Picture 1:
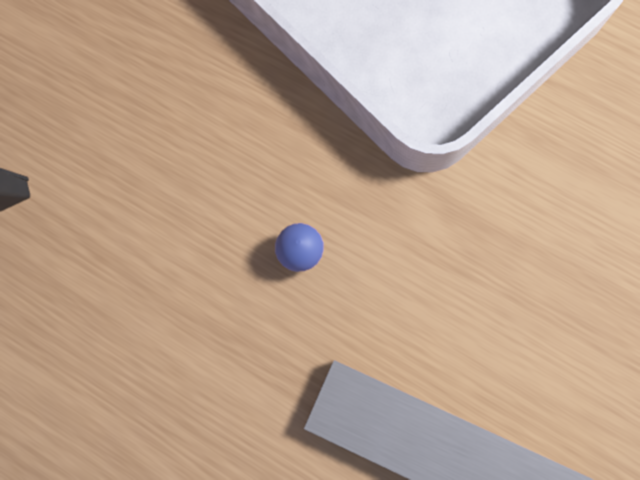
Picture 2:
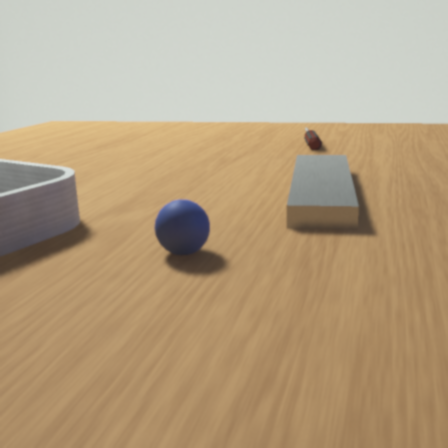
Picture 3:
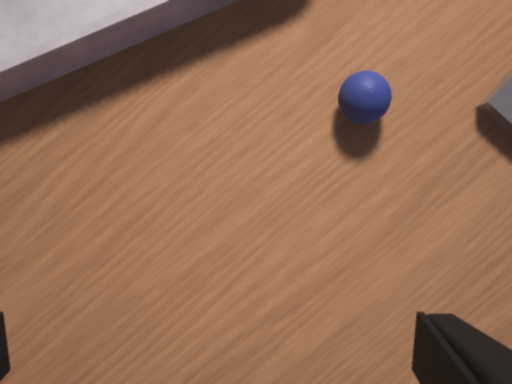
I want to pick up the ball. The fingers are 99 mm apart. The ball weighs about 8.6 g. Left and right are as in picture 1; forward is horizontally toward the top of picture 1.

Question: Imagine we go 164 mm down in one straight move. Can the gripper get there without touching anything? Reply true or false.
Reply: false
